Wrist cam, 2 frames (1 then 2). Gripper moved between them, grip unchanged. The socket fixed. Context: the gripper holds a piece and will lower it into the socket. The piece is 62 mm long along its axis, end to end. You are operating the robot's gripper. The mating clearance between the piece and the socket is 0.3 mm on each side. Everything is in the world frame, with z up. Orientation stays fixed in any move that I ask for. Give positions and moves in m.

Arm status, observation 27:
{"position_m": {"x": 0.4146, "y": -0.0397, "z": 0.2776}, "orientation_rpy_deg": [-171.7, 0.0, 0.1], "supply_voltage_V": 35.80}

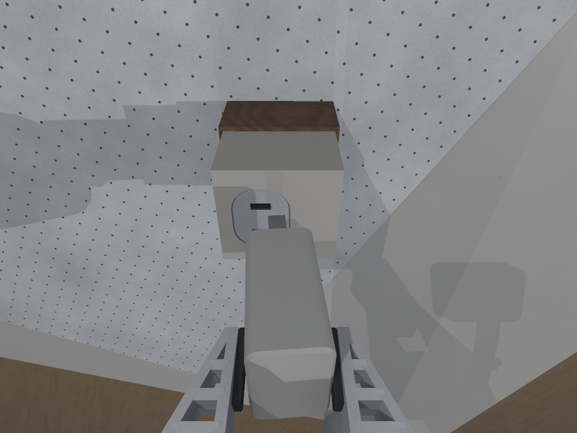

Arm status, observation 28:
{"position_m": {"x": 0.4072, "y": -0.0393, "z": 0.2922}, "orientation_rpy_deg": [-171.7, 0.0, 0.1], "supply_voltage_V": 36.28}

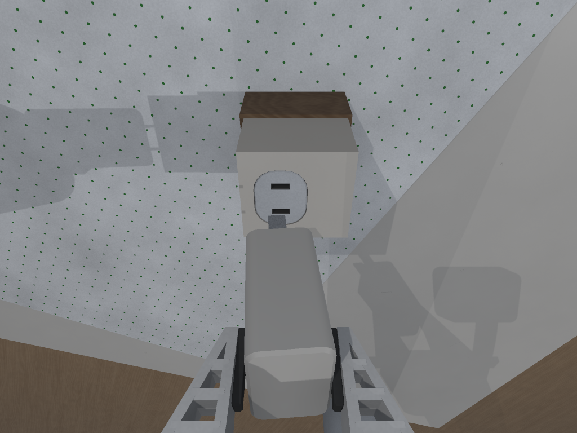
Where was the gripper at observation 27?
{"x": 0.4146, "y": -0.0397, "z": 0.2776}
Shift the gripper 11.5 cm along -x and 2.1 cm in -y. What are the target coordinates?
{"x": 0.2922, "y": -0.0603, "z": 0.2922}
